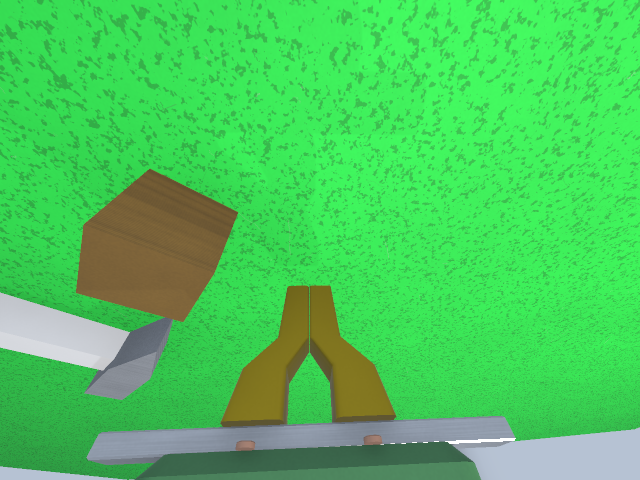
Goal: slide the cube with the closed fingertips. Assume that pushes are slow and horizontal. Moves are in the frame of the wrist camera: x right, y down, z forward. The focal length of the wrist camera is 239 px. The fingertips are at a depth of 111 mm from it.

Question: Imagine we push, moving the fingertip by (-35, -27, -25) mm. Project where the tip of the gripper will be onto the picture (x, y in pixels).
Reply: (208, 238)

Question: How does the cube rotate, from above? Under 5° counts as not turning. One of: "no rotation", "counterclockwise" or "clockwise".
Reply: counterclockwise

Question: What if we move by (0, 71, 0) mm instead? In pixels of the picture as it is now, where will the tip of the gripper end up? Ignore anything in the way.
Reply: (309, 448)

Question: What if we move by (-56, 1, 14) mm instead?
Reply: (204, 291)
